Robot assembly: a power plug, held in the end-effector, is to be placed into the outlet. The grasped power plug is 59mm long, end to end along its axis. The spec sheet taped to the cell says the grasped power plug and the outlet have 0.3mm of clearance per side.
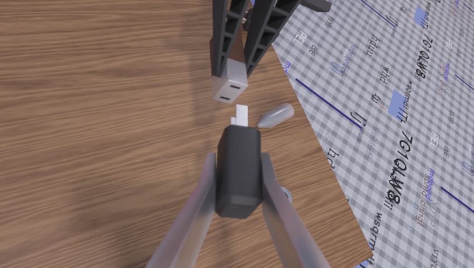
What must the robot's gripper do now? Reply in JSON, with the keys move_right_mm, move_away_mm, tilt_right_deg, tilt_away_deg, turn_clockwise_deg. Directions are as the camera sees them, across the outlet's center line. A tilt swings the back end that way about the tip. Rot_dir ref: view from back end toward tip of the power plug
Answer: {"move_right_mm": -4.1, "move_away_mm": 7.4, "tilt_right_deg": 5, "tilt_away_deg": 4, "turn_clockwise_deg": 16}

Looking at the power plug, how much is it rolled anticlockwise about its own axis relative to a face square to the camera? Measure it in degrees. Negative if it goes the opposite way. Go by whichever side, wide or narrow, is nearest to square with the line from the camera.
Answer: -14

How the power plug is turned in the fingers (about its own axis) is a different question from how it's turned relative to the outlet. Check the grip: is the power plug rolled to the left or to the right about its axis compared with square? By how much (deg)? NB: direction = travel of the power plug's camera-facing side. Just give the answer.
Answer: 14 degrees right

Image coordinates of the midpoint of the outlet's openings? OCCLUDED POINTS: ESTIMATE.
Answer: (230, 92)

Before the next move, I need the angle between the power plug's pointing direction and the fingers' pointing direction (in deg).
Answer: 27

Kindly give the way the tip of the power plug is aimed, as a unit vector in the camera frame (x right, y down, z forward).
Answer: [0.01, -0.85, 0.53]

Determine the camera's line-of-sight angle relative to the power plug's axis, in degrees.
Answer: 55

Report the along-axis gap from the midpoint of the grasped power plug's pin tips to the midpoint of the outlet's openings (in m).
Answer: 0.0189

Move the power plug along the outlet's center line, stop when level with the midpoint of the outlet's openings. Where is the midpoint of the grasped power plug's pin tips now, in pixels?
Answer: (236, 84)
